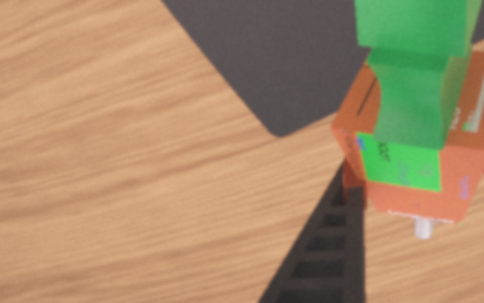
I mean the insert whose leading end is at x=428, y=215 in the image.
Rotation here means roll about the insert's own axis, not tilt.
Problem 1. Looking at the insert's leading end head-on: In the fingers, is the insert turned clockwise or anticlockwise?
anticlockwise
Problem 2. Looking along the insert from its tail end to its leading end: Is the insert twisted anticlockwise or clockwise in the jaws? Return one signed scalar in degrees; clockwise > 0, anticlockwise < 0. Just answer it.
19
